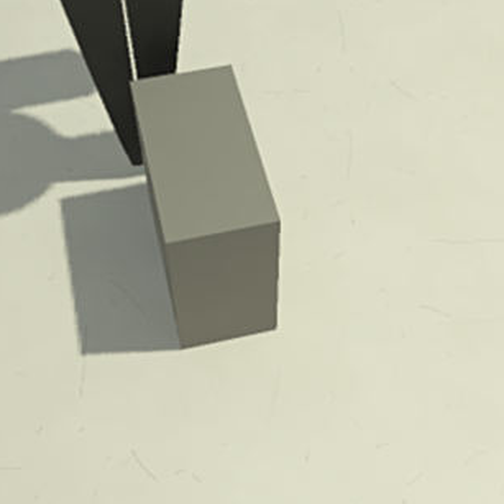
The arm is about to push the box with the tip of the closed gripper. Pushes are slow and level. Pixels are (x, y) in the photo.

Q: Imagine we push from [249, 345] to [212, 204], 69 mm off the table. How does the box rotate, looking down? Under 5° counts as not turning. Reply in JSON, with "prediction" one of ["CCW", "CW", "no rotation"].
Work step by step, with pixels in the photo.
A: In the photo, it goes mostly up.
The center of mass is at [205, 209]. Projected to the push's height, it's at [202, 165].
The push's line passes through the center of mass.
Pushing up, through the center of mass, slides it with almost no turn.
Answer: {"prediction": "no rotation"}
